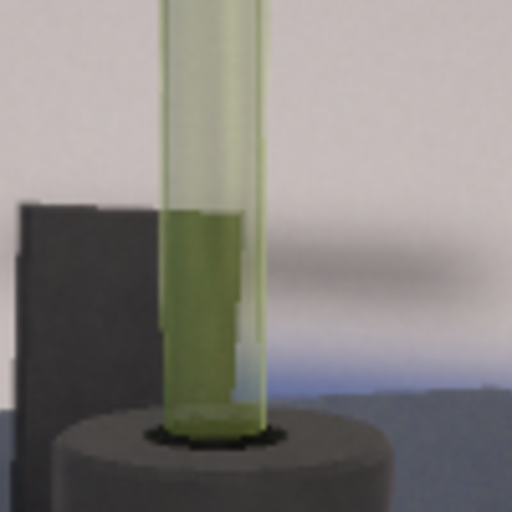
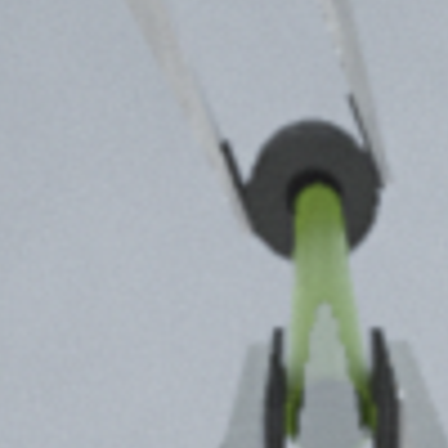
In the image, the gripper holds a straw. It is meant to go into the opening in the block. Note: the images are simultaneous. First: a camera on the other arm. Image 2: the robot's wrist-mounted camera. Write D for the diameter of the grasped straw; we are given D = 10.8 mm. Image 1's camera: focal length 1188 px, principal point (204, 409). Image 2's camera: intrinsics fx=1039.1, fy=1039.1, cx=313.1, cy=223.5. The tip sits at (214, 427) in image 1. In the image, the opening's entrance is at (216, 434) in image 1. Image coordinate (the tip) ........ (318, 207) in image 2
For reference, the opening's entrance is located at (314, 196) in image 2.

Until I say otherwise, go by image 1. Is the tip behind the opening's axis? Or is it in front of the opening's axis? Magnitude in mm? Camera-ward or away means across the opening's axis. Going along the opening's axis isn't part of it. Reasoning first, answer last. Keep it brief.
Tip at (214, 427), opening at (216, 434)
Gap along the axis ≈ 0.2 mm
Pushed straight in, it lands at (214, 429)
Its miss has a component of 5.6 px away from the viewer
Scale that way ≈ 1.9 px/mm
Offset = 5.6 / 1.9 = 2.9 mm
=> behind, 2.9 mm
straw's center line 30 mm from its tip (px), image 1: (213, 137)
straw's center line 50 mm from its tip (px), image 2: (320, 245)
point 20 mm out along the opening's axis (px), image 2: (314, 210)
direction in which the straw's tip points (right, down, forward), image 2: [0.00, -0.18, 0.98]
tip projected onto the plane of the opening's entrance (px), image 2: (318, 207)
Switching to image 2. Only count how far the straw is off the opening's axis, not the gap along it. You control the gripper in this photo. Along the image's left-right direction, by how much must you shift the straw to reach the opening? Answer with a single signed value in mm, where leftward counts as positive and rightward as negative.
+1.1 mm
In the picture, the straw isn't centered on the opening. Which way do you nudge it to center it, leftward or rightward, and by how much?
Leftward, 1.1 mm
